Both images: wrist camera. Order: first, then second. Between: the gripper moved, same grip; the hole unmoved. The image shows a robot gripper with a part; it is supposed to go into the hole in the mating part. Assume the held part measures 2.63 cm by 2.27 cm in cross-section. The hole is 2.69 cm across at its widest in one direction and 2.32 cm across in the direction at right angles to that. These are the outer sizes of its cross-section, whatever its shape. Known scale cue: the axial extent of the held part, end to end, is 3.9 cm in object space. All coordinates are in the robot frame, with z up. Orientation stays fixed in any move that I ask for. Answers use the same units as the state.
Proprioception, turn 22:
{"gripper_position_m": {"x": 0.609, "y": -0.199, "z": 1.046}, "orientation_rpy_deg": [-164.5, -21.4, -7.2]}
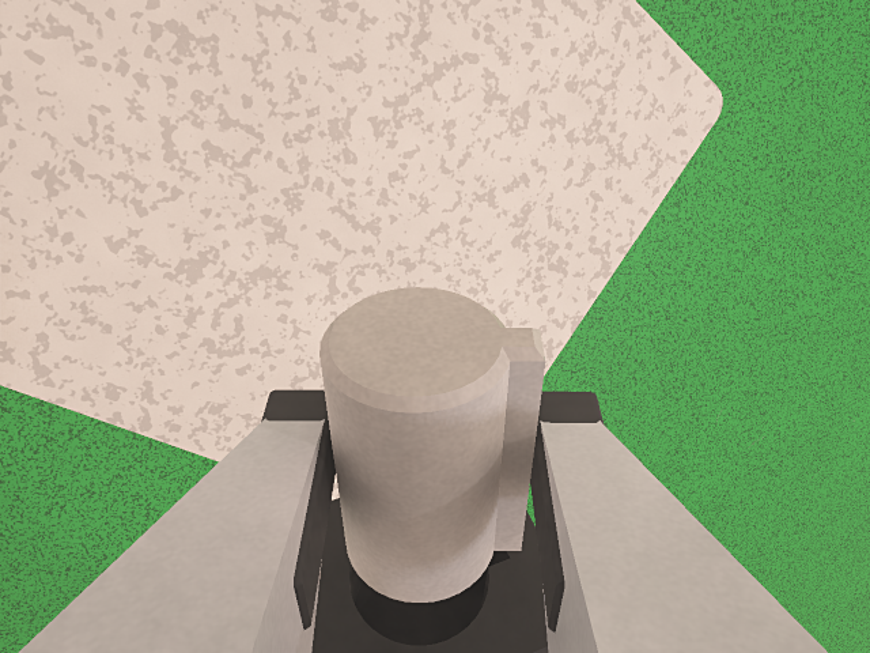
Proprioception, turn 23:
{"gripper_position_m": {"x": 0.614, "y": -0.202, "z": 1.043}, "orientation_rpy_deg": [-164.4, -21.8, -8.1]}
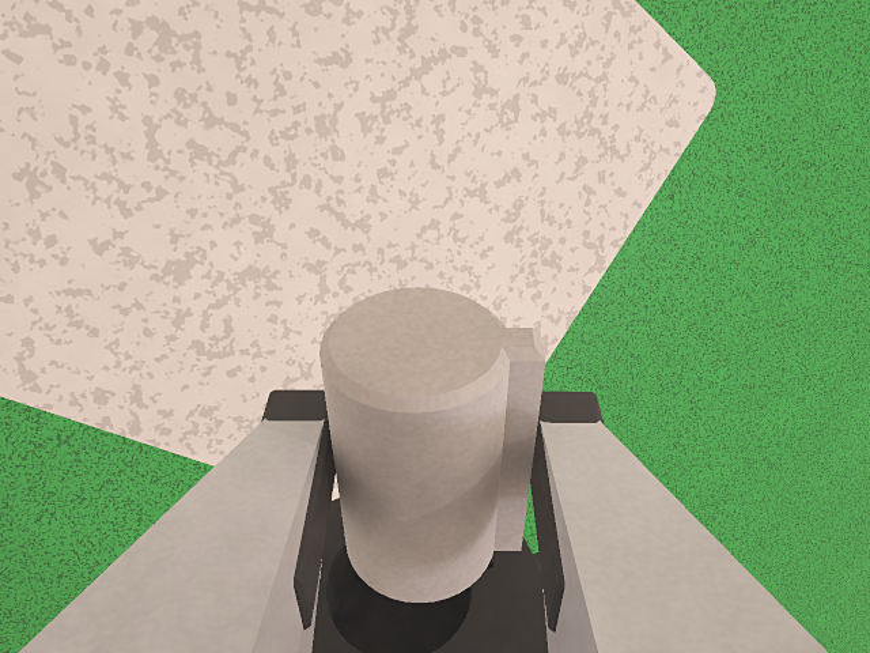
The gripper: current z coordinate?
1.043 m
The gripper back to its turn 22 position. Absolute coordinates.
{"x": 0.609, "y": -0.199, "z": 1.046}
